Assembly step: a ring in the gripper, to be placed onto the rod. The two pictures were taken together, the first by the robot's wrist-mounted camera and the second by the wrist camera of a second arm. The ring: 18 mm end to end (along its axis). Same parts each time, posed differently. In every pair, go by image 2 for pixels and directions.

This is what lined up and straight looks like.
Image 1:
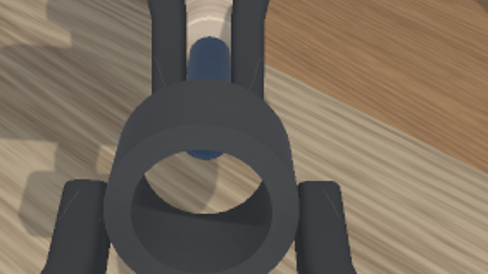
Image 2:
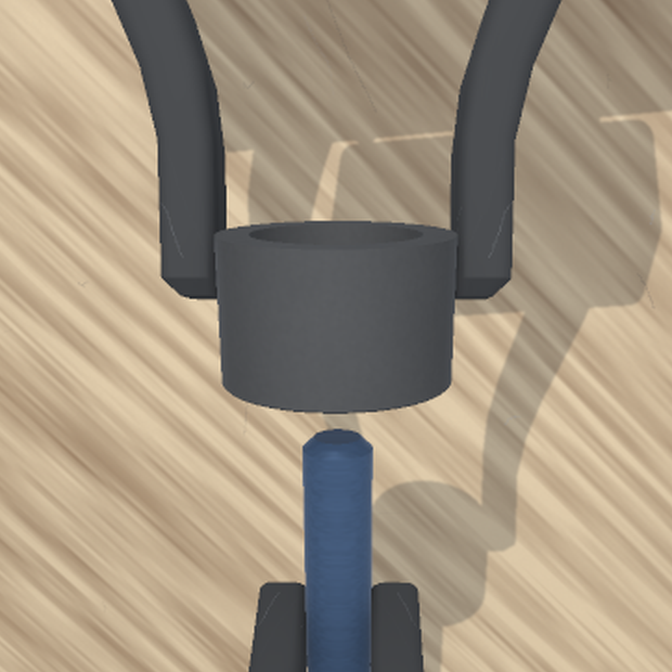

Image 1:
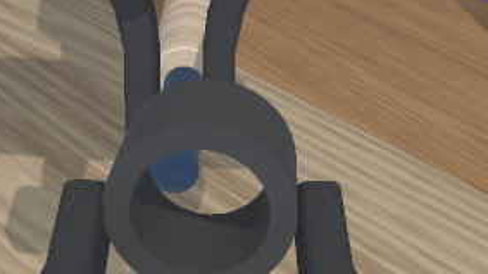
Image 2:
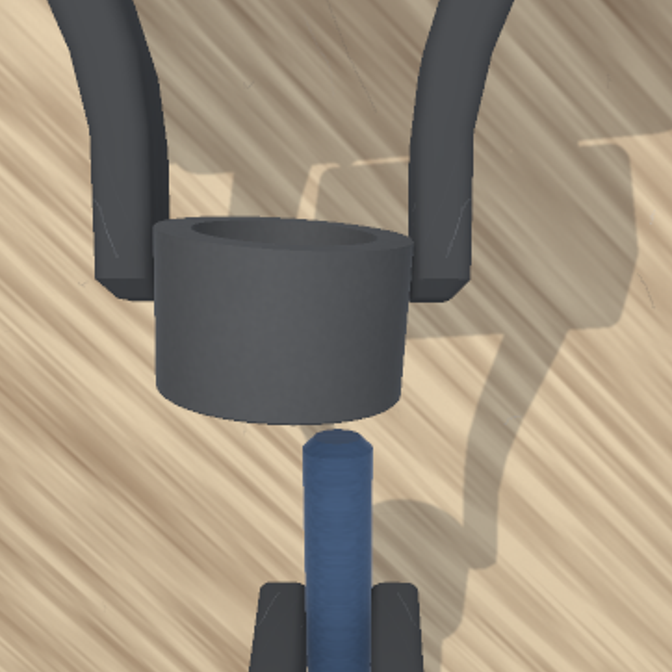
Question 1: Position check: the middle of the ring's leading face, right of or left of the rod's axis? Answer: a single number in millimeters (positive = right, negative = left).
-7.1
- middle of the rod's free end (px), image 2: [337, 436]
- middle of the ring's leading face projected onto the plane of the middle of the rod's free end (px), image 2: [281, 455]
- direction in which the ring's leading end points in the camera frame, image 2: [-0.06, 0.92, 0.38]

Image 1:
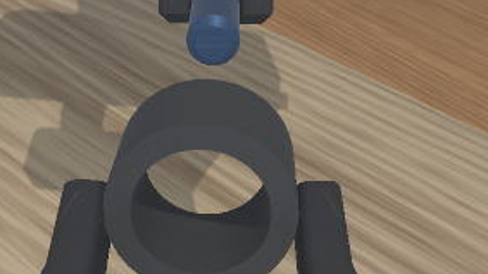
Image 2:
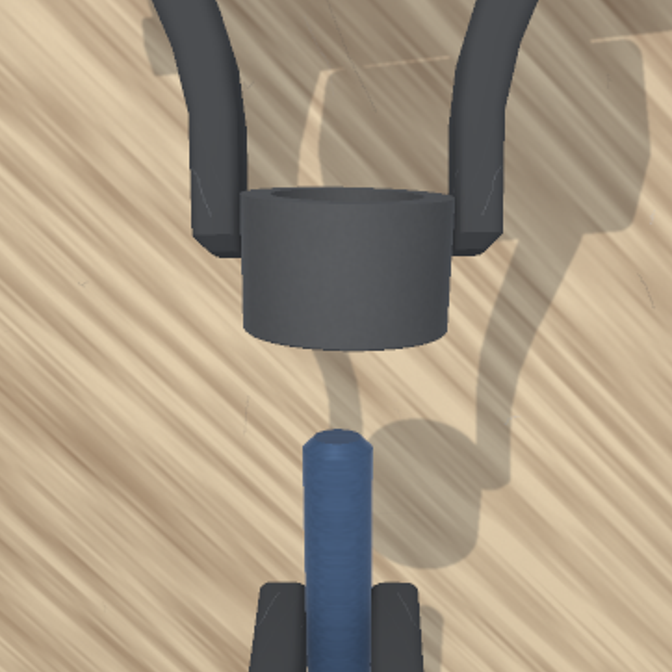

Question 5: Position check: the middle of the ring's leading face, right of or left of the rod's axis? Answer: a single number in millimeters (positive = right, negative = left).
+1.2
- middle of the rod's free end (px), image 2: [337, 436]
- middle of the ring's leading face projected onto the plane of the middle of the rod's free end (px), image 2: [345, 400]
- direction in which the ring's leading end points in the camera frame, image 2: [-0.02, 0.93, 0.38]

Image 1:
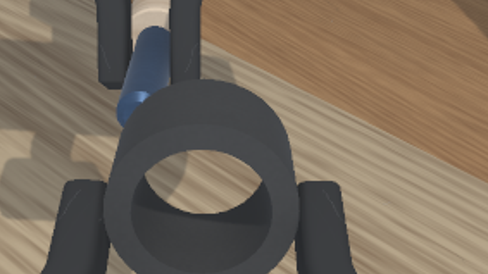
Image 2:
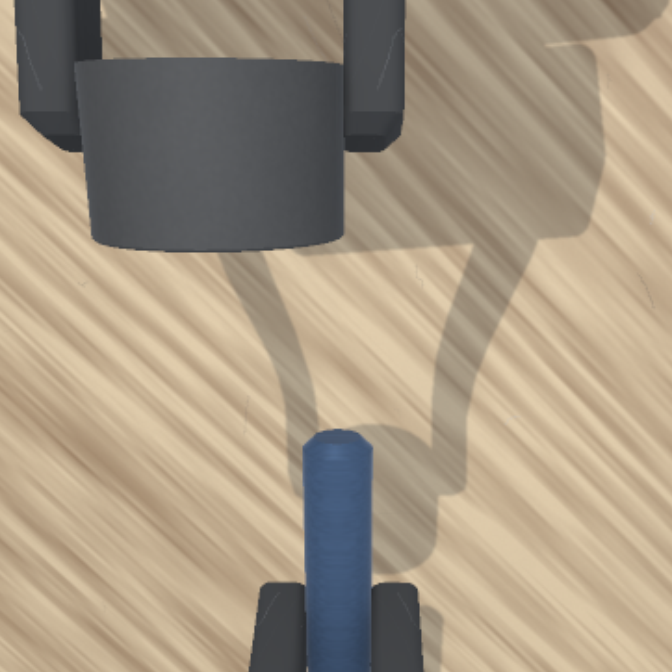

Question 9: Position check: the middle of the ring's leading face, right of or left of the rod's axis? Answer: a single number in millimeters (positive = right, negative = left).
-13.7
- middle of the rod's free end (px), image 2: [337, 436]
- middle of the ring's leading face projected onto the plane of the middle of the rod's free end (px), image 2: [230, 444]
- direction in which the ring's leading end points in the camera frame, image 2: [0.00, 0.93, 0.38]

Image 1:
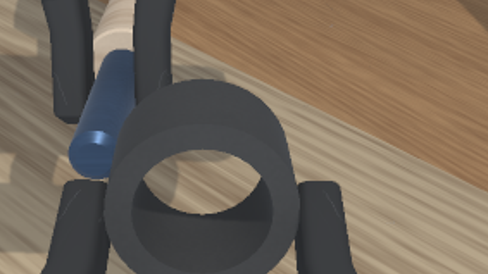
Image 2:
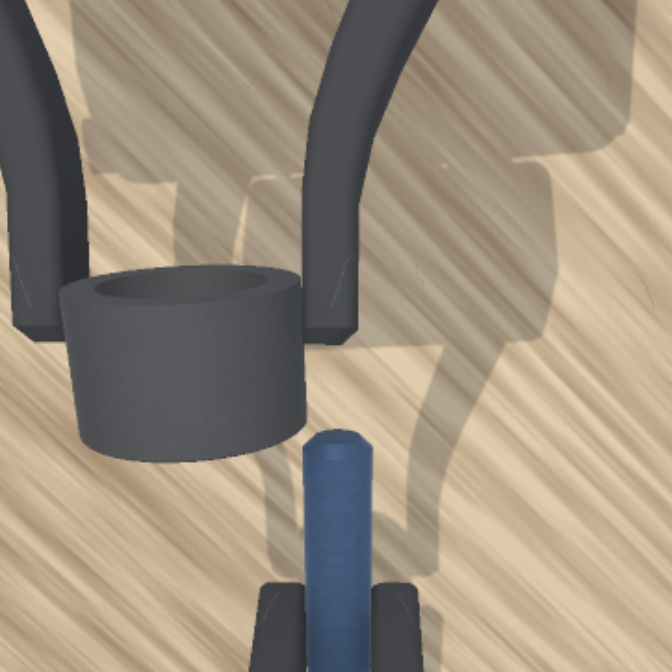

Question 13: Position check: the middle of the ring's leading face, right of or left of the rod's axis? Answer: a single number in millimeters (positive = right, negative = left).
-18.3
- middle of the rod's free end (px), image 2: [337, 436]
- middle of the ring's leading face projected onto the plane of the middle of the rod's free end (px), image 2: [196, 437]
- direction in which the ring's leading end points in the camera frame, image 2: [0.03, 0.93, 0.38]

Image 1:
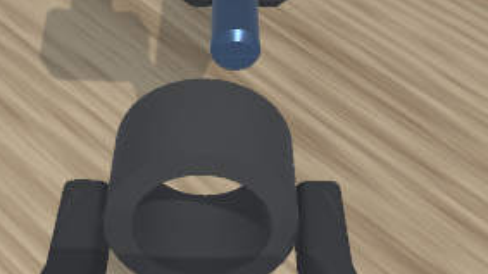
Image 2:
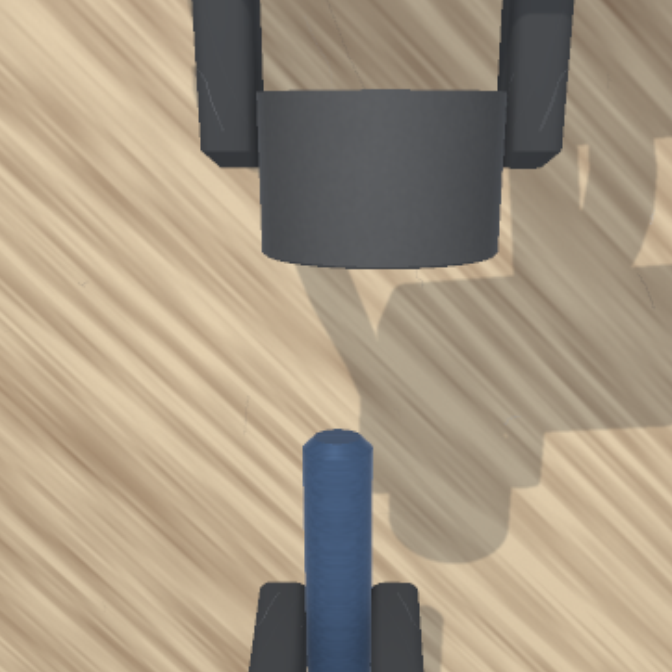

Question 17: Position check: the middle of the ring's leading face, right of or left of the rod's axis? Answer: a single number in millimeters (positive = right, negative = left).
+5.3
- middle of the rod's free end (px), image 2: [337, 436]
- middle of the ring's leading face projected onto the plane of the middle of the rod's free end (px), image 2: [377, 429]
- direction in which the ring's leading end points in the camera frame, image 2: [0.00, 0.93, 0.38]
